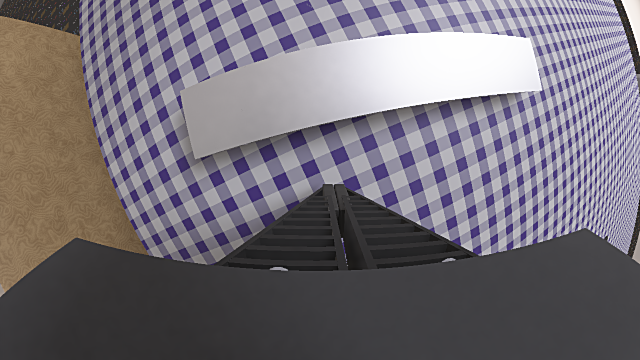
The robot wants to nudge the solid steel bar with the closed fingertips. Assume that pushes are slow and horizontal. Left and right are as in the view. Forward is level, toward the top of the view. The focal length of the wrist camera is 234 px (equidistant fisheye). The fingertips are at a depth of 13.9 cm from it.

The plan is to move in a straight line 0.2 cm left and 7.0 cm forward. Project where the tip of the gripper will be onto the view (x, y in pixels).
(329, 77)

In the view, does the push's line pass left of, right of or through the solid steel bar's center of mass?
Left of it

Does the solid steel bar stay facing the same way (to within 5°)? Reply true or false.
false

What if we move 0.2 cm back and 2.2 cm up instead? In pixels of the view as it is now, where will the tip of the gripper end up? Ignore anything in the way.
(336, 212)

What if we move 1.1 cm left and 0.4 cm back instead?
(315, 202)

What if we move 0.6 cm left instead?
(323, 195)
